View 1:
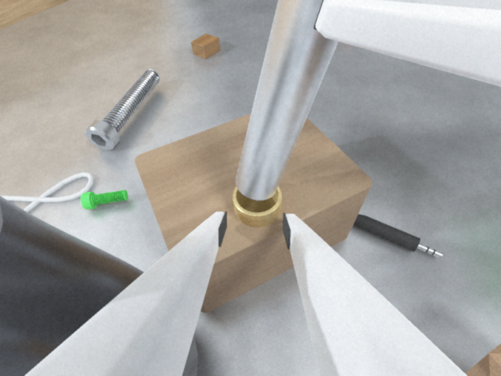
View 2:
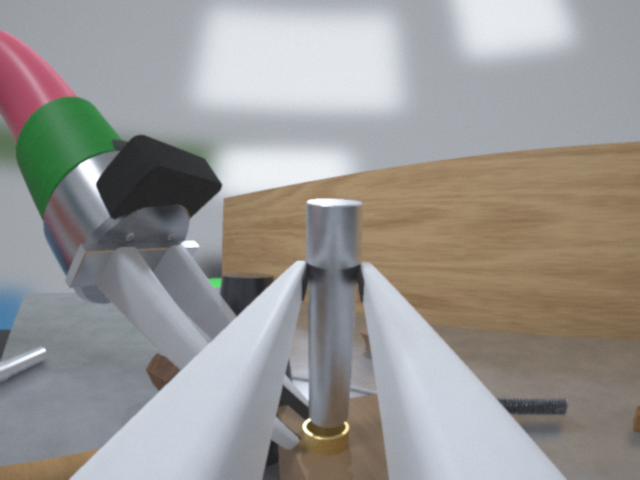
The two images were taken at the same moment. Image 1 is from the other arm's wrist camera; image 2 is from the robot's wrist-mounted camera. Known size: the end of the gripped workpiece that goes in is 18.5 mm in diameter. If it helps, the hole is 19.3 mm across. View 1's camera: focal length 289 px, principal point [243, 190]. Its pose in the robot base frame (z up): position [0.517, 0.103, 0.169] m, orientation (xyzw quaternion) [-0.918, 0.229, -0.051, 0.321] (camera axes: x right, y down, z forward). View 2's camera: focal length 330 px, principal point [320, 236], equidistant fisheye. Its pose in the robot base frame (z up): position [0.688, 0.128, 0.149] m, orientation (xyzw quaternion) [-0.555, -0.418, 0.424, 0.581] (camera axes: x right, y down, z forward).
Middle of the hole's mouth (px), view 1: [257, 194]
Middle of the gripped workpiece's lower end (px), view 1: [256, 183]
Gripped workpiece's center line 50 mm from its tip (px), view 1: [290, 77]
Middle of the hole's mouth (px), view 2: [325, 426]
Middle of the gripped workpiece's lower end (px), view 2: [328, 414]
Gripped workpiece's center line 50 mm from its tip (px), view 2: [331, 322]
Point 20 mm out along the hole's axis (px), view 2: [326, 390]
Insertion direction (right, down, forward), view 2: [-0.01, 1.00, -0.03]
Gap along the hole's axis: 6.8 mm
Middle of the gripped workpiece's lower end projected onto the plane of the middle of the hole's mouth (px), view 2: [328, 426]
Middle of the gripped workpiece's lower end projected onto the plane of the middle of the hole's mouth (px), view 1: [256, 192]
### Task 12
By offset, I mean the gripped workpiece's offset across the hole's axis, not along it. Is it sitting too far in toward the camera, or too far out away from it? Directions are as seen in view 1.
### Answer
Too far out away from it
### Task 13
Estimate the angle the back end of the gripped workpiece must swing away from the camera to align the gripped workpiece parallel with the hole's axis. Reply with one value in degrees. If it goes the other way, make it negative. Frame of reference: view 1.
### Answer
-3
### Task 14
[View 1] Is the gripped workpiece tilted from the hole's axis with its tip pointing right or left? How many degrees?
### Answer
Left, 13°
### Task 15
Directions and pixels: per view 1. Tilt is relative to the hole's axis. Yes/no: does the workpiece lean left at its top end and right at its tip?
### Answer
no
